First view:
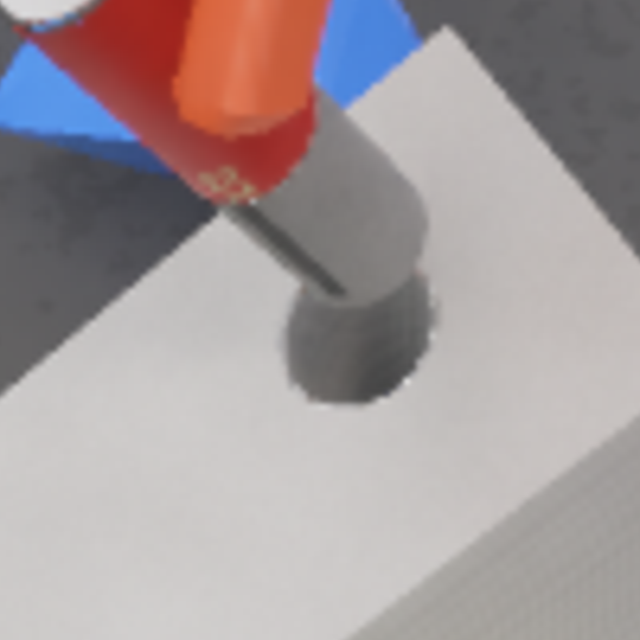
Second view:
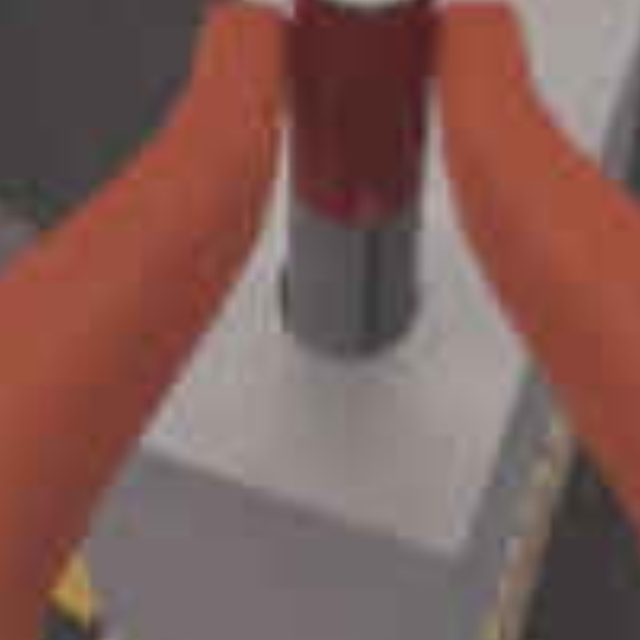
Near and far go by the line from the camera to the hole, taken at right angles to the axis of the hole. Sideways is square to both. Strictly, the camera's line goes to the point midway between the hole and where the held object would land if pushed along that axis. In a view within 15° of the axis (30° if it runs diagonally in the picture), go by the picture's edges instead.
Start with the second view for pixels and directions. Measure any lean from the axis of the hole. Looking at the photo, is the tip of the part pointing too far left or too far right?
It's pointing too far left.
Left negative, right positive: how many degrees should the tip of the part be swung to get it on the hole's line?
2°
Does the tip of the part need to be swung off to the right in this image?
Yes.
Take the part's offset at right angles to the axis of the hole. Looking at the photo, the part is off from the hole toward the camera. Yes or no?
Yes
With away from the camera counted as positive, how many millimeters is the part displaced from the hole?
-4.5 mm
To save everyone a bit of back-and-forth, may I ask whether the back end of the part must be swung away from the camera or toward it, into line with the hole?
Toward
